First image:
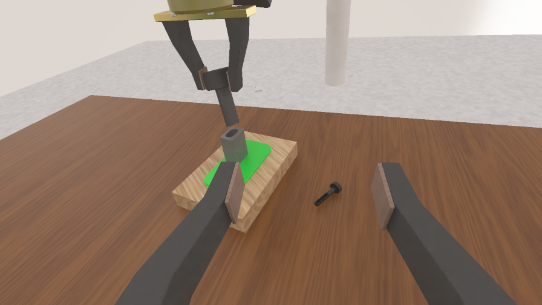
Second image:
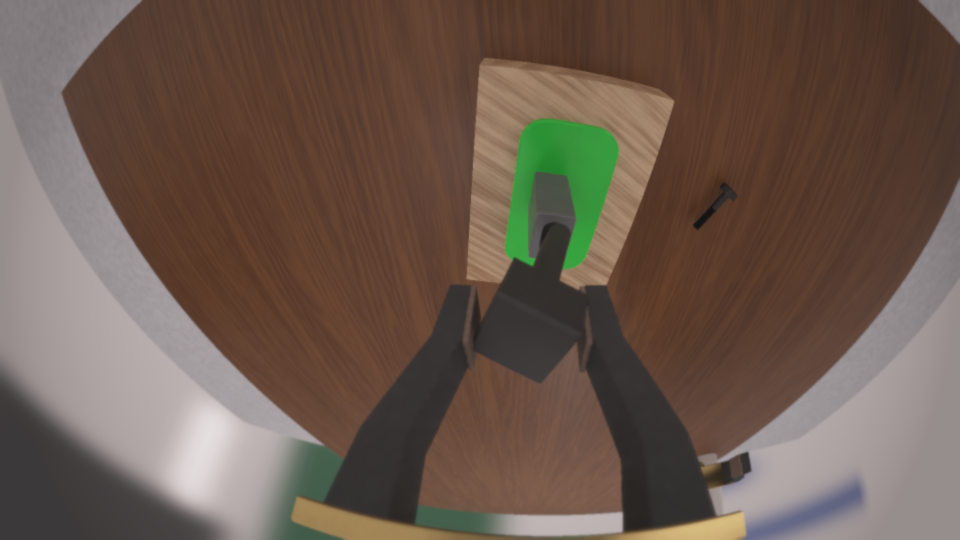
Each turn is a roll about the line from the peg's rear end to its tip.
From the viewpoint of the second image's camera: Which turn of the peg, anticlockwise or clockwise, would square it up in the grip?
Anticlockwise
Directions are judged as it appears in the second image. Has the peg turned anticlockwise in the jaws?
No
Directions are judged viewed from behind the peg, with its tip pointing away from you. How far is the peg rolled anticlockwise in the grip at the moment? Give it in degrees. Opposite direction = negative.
-24
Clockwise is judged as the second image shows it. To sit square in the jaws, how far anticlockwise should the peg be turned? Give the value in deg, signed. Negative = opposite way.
24
